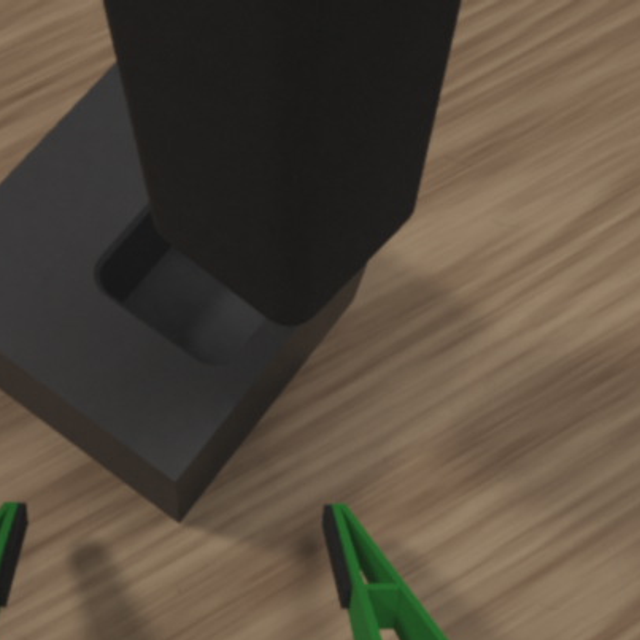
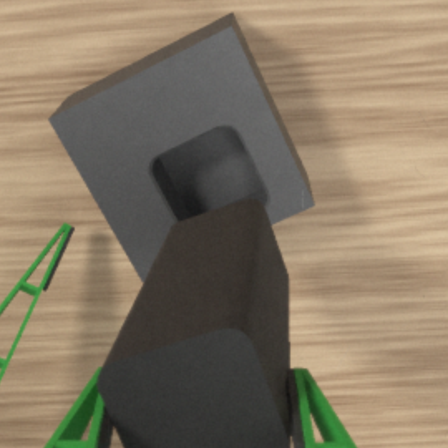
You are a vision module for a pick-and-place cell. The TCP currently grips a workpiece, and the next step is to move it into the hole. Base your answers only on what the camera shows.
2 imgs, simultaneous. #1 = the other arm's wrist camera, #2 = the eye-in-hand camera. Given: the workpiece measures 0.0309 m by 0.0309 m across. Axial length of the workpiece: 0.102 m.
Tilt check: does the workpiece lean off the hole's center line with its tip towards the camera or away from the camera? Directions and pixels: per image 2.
Away
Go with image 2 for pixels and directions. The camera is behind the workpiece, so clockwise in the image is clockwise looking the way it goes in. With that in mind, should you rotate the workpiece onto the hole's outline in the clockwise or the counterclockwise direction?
Rotate it in the counterclockwise direction.
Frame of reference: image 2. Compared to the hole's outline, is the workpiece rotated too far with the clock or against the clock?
with
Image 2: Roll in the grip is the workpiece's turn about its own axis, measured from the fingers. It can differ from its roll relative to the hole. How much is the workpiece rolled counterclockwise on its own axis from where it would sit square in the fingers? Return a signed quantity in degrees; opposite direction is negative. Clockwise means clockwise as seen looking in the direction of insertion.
20
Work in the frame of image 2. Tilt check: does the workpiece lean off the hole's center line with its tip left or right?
Right
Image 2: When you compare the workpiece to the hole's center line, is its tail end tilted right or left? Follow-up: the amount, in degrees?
3° left
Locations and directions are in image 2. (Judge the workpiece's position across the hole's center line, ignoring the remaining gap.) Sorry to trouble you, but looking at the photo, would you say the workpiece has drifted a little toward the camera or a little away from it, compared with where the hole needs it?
away
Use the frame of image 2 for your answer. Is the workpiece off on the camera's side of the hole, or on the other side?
the other side
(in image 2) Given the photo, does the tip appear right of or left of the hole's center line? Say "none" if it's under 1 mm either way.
Right
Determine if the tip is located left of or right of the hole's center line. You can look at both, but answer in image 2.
Right
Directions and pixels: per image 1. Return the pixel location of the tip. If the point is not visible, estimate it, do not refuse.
[283, 211]
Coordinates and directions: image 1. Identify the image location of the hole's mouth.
[204, 263]
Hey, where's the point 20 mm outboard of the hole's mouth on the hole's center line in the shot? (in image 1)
[205, 205]
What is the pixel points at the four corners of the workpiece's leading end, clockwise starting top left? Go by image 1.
[141, 222], [274, 98], [428, 199], [293, 338]
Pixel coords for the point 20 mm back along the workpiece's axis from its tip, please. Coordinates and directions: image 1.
[283, 121]
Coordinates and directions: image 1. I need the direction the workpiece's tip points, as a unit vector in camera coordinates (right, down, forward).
[0.10, 0.37, 0.92]
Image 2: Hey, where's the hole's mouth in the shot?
[209, 185]
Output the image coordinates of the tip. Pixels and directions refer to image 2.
[228, 257]
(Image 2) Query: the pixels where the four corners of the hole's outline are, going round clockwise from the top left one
[146, 163], [231, 122], [272, 206], [189, 243]
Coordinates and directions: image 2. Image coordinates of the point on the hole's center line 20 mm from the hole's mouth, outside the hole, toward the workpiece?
[207, 205]
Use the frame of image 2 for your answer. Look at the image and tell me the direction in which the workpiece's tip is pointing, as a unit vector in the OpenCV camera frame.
[0.08, -0.34, 0.94]
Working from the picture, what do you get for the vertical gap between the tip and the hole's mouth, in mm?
32
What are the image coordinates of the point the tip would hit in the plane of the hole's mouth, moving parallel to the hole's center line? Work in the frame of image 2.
[230, 221]
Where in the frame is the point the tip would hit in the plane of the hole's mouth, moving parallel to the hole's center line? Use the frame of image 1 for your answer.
[267, 302]
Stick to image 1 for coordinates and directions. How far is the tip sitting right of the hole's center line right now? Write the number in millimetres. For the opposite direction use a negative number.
12
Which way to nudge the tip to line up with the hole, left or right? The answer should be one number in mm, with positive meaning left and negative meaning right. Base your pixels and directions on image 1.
12
